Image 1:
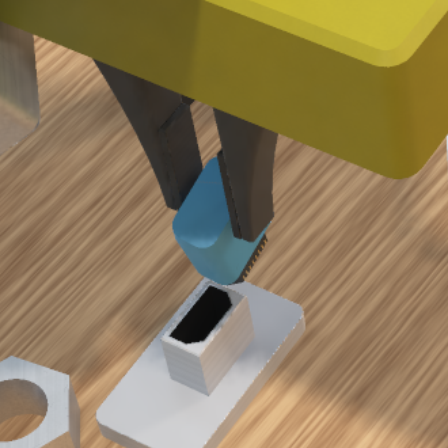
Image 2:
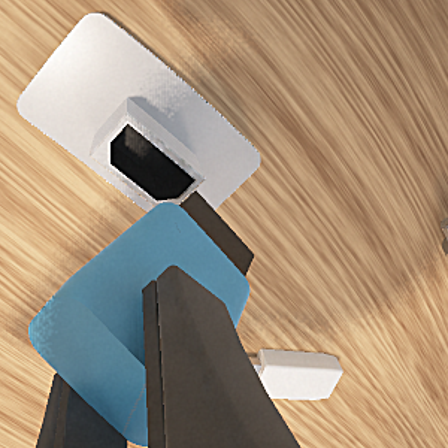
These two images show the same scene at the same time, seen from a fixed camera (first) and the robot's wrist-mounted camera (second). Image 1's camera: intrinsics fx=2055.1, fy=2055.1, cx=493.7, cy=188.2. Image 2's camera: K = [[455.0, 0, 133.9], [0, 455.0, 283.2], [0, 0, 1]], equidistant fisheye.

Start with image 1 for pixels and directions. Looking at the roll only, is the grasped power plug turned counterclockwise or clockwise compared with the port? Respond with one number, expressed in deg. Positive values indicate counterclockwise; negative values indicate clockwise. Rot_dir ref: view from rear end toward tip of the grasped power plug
0

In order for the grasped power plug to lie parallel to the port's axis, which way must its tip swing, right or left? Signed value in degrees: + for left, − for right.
6

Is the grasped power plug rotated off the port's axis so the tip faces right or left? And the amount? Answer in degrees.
6 degrees right

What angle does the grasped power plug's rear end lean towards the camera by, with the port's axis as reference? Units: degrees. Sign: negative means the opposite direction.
24

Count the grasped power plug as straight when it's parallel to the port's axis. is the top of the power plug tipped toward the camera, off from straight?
yes

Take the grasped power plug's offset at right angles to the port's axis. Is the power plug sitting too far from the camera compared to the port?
Yes

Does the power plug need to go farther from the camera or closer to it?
Closer to the camera, by 13.6 mm.

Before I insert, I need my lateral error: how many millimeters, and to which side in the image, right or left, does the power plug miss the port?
13.9 mm, right

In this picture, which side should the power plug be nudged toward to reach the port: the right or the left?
It should be nudged toward the left.
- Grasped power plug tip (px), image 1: (242, 254)
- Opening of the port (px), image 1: (203, 316)
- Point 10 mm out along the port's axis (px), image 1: (198, 294)
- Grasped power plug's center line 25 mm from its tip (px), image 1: (228, 230)
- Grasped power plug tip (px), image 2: (212, 233)
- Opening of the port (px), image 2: (148, 167)
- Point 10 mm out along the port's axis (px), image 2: (150, 183)
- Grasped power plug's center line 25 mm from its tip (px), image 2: (176, 282)
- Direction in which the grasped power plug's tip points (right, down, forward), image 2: [0.40, -0.44, 0.81]
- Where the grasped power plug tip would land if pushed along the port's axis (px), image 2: (207, 221)
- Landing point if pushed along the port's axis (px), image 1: (244, 268)

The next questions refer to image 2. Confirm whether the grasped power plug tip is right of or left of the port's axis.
Right

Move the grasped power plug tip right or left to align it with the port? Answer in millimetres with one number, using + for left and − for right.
10.2

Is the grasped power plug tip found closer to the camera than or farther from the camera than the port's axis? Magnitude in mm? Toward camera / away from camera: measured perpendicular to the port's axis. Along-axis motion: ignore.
16.6 mm farther

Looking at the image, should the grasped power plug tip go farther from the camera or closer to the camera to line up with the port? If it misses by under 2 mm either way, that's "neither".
Closer
